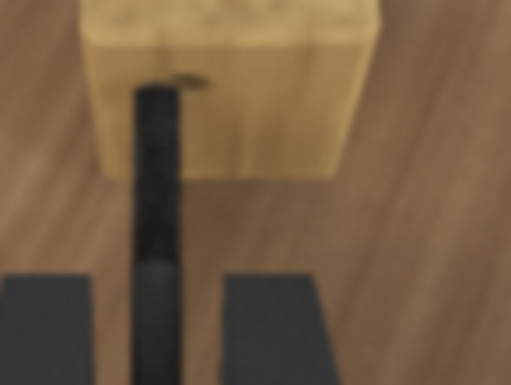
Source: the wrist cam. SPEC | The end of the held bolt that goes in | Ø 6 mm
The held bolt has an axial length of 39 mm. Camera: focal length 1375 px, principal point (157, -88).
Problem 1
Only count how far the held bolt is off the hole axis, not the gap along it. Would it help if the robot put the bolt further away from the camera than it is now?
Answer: Yes
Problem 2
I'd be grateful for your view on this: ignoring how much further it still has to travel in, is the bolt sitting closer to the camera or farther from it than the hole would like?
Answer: closer
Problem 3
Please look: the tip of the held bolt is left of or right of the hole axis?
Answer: left
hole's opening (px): (183, 86)
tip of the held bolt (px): (156, 91)
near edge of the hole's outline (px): (183, 75)
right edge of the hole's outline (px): (210, 86)
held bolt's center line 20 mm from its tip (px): (156, 262)
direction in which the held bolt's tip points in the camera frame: [0.00, -0.87, 0.49]
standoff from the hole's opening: 1.8 mm
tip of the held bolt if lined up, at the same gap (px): (183, 100)
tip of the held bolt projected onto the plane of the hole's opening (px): (156, 77)
